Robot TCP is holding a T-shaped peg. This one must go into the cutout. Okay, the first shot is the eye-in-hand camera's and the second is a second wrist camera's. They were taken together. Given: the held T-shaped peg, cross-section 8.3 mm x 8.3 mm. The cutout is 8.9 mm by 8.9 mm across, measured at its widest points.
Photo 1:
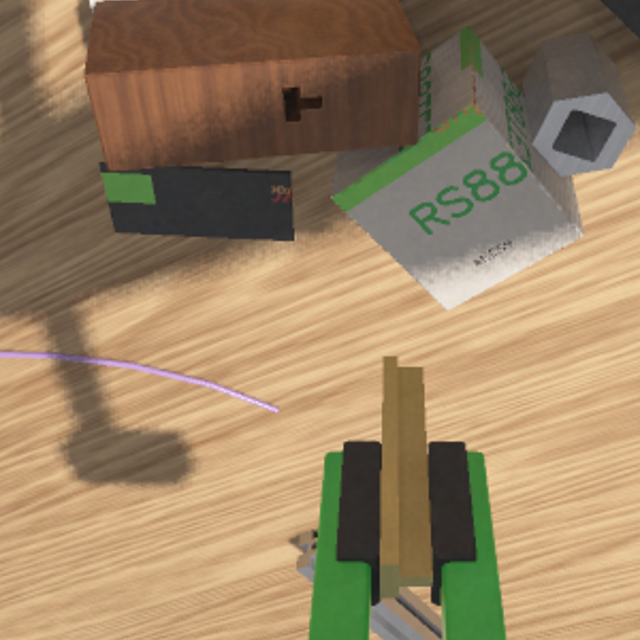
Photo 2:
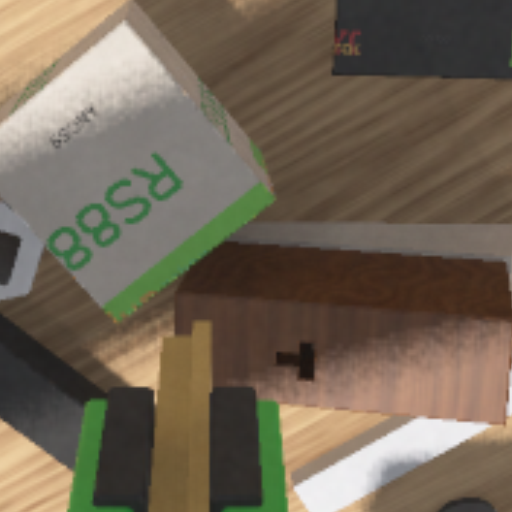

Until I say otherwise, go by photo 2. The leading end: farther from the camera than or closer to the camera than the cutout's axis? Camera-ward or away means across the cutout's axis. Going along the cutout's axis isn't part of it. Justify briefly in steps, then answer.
Photo 2: leading end at [186, 342], cutout at [294, 360]
Photo 1: leading end at [403, 371], cutout at [303, 104]
Let g be the gap along the axis, d the offset away from photo 2's camera, and s the offset to the right in photo 2
s ≈ -21.0 mm
In photo 2 it looks 2.5 mm out along the axis: 0.42 g + 0.91 d + 0.09 s = 2.5
In photo 1 it looks 56.9 mm out along the axis: 0.5 g - 0.78 d - 0.39 s = 56.9
Solving: g = 61.0 mm, d = -23.3 mm
So: closer
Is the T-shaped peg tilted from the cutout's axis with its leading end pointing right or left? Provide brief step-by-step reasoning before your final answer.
Leading end at [186, 342]
30 mm back along its center line: [182, 447]
If it were straight, that would be at [144, 420]
The difference has a component of 44.7 px right
At about 6.75 px/mm, that's 44.7 / 6.75 = 6.6 mm
Its back end leans asin(6.6 / 30) = 13° that way, so its leading end points left
So: left
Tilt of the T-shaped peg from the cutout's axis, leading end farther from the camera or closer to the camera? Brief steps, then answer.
Leading end at [186, 342]
30 mm back along its center line: [182, 447]
If it were straight, that would be at [144, 420]
The difference has a component of 13.2 px farther from the camera
At about 5.97 px/mm, that's 13.2 / 5.97 = 2.2 mm
Its back end leans asin(2.2 / 30) = 4° that way, so its leading end points closer to the camera
So: closer
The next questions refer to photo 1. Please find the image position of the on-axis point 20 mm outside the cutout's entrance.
[313, 150]
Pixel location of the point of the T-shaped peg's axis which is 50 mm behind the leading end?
[406, 569]
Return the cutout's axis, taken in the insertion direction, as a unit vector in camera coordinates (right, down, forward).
[-0.18, -0.66, 0.72]
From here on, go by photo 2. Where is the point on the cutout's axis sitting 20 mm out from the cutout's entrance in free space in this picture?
[283, 398]
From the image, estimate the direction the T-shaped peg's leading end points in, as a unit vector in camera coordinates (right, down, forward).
[0.00, -0.40, 0.92]
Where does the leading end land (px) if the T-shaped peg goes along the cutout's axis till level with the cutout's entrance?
[243, 234]
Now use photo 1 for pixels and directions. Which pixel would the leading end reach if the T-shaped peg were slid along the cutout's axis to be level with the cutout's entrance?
[357, 200]
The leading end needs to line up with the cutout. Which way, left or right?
left
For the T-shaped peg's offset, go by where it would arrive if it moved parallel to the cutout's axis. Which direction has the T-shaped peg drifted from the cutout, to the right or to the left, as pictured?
It has drifted to the right.
